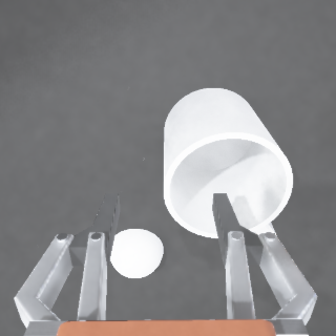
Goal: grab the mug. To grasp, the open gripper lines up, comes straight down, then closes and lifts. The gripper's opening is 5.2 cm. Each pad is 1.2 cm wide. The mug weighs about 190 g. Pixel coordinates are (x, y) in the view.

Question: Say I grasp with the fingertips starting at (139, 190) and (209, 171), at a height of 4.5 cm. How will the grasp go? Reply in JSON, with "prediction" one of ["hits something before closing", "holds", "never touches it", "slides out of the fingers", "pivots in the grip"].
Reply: {"prediction": "holds"}
